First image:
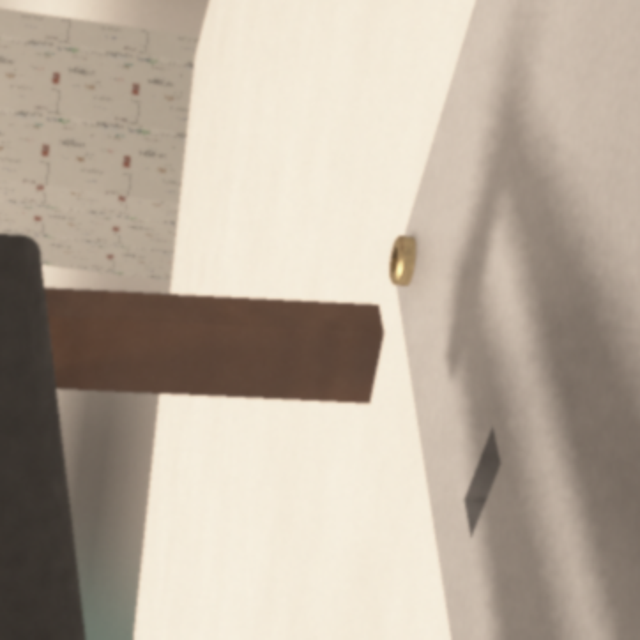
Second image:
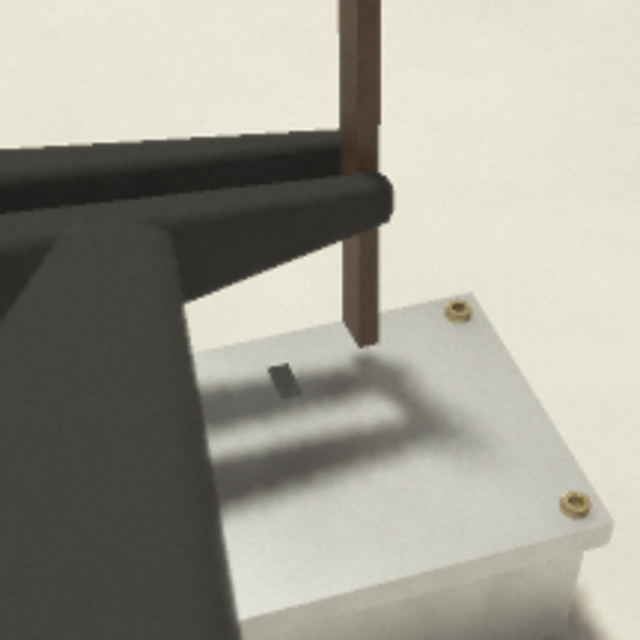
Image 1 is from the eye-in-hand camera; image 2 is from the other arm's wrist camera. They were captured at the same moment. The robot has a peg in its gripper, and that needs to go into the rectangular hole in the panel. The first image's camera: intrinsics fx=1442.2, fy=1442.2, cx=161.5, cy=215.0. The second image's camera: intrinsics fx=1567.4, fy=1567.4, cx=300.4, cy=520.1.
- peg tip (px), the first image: (374, 354)
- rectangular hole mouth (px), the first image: (481, 482)
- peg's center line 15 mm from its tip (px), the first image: (217, 346)
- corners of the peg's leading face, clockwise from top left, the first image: (379, 304), (384, 333), (370, 404), (365, 374)
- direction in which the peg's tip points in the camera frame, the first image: [1.00, 0.05, 0.04]
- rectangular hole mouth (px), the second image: (284, 381)
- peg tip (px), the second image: (360, 332)
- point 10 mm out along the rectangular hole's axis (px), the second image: (285, 344)
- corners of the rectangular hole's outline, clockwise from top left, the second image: (266, 368), (287, 363), (303, 394), (281, 399)
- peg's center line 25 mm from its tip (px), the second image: (360, 227)
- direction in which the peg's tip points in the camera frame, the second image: [0.03, 0.70, 0.72]
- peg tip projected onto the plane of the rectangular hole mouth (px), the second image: (358, 360)
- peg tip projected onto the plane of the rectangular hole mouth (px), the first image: (454, 364)

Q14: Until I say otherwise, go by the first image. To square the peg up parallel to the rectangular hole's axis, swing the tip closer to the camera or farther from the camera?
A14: farther

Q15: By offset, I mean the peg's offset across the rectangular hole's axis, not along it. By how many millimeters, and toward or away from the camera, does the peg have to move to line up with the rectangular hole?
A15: 12.5 mm toward the camera.

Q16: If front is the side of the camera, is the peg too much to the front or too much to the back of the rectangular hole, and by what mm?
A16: Too much to the back, 12.5 mm.
